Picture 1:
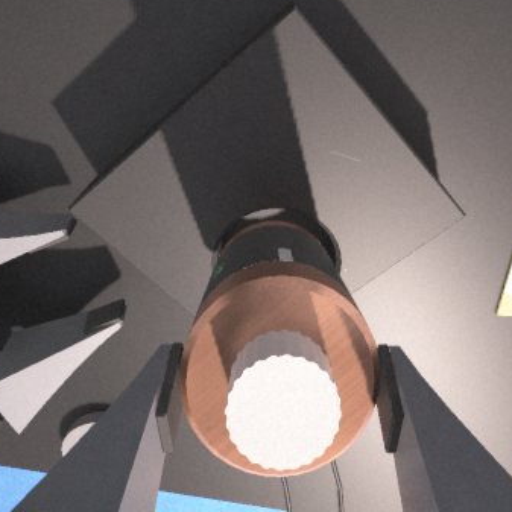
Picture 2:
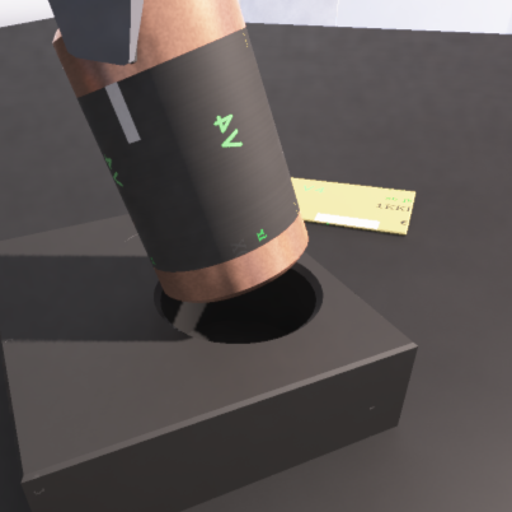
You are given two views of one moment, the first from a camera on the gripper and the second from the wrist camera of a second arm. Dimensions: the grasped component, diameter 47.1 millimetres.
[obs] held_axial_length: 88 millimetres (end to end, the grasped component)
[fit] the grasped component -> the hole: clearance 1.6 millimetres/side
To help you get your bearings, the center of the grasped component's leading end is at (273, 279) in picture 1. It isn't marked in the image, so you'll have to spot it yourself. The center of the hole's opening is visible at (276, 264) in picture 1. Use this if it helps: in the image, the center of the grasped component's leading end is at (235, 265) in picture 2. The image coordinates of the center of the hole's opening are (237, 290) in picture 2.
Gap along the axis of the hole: 10.1 mm
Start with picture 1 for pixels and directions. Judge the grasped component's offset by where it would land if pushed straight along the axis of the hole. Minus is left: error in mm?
-1.2 mm
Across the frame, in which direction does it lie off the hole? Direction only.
left
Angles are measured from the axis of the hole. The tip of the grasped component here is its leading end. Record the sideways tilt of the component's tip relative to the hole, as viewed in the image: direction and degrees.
Left, 2°
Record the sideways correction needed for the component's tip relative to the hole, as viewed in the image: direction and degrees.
Right, 2°
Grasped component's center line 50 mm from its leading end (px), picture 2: (175, 103)
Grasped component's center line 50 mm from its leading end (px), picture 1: (277, 333)
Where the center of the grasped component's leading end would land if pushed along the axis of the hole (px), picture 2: (235, 292)
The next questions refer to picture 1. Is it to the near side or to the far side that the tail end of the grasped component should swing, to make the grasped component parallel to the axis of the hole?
Far side
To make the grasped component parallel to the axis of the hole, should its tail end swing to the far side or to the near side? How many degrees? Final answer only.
Far side, 20 degrees
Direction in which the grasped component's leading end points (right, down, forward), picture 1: [-0.05, -0.01, 1.00]
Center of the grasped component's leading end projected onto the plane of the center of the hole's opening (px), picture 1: (273, 263)
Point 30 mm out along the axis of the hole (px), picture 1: (276, 315)
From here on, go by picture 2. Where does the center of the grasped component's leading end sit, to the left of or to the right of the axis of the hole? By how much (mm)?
Left, 0.6 mm
